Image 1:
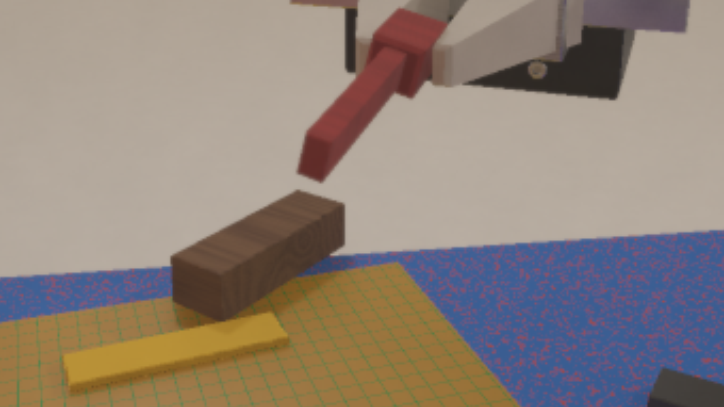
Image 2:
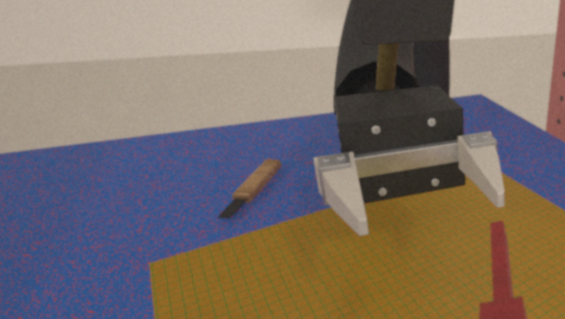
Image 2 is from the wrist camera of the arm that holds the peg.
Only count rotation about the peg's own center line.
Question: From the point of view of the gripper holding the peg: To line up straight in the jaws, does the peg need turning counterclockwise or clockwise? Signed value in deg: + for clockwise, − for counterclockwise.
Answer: +15
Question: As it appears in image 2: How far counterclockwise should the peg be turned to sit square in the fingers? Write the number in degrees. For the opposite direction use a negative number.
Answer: -15
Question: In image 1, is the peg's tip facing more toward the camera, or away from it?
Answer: Toward
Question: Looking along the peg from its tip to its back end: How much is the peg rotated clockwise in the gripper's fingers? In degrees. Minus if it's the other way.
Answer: +15
